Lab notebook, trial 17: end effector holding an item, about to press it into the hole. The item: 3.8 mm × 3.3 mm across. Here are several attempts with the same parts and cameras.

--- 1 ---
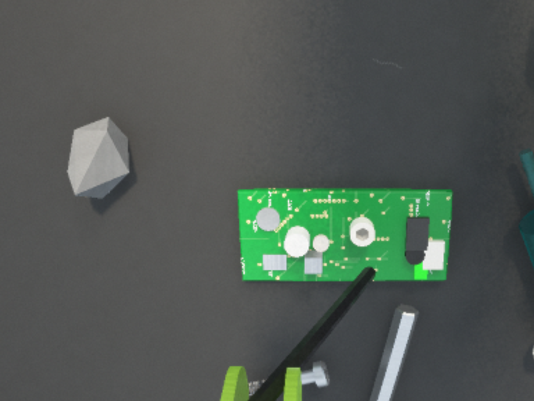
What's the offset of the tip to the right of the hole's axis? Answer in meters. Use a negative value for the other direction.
0.0004
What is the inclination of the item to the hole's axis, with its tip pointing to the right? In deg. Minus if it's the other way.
20.9
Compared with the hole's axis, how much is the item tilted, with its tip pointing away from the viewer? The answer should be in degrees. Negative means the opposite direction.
4.2

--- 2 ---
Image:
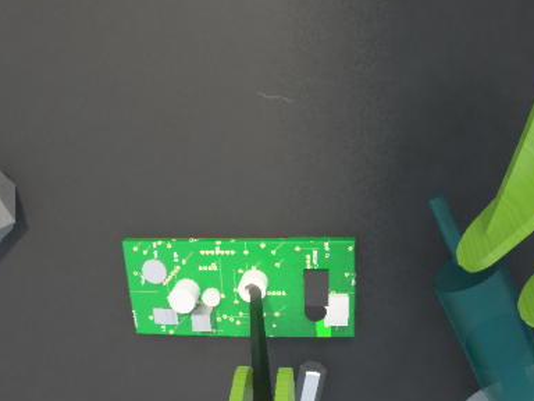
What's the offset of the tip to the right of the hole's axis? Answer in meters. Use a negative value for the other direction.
0.0010
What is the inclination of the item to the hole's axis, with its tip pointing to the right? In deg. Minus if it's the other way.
-5.9
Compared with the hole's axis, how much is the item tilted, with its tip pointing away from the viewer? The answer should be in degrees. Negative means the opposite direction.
10.5

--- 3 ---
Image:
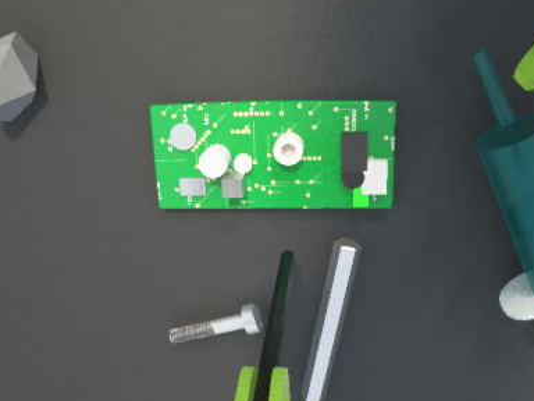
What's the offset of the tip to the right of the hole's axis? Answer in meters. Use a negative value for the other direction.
0.0063
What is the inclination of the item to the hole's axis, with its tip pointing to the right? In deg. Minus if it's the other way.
0.0
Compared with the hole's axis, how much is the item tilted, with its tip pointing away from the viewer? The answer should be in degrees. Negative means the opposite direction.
0.0

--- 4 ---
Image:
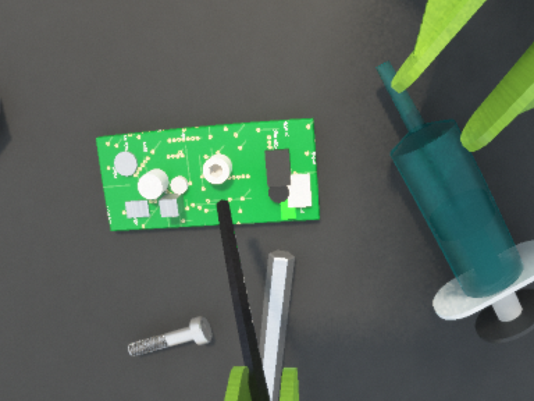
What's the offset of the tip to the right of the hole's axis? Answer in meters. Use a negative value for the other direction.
0.0061
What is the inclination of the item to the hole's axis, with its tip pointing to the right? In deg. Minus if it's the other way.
-15.1
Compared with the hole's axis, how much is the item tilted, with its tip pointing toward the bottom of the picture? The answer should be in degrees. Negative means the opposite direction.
-21.8

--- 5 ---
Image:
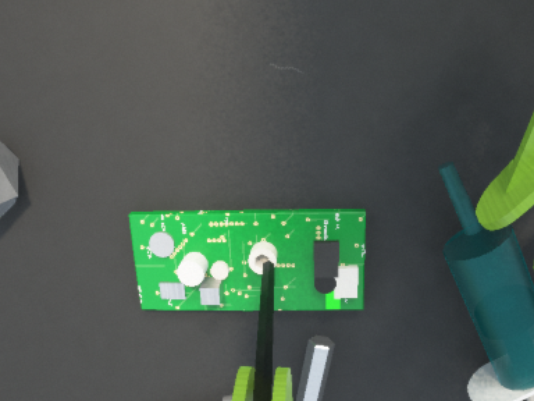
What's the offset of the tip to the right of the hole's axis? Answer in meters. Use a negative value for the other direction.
0.0020
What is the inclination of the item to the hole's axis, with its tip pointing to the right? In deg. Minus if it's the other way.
-2.9
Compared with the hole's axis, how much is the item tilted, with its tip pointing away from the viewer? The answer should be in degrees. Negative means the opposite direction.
0.8
